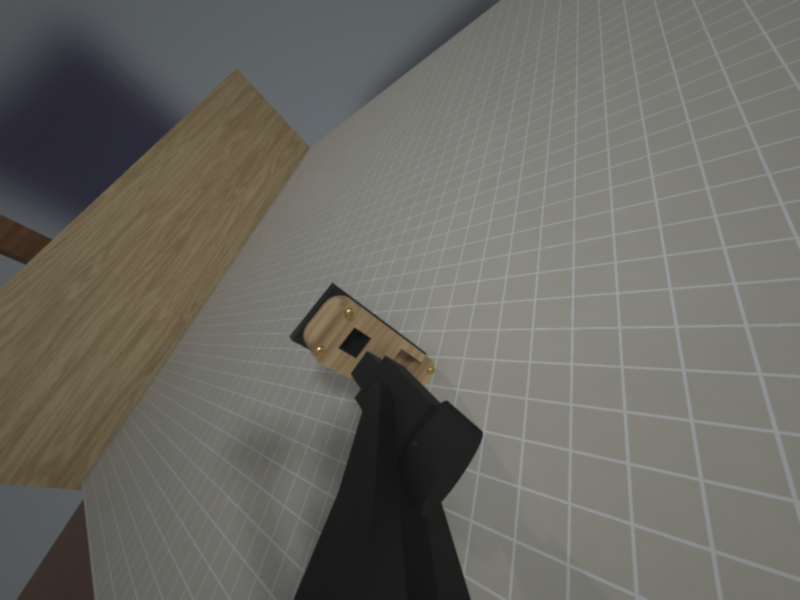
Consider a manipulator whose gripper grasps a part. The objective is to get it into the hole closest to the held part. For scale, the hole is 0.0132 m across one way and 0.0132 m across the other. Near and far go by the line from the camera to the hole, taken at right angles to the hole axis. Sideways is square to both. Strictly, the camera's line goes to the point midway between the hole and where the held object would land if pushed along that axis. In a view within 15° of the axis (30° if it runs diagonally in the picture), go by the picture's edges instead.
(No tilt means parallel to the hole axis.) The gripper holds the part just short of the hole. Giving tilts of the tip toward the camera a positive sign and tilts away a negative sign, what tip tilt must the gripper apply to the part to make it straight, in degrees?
+5°

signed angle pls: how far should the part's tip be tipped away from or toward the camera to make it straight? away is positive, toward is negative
-5°

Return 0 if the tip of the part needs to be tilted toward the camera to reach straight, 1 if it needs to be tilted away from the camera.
0

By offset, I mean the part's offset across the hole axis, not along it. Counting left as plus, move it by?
-2.8 mm

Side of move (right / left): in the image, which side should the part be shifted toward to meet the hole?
Right

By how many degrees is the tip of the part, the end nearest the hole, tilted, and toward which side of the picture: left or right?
2° to the right

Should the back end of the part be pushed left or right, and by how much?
Right, 2°

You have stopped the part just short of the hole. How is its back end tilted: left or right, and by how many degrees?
Left, 2°
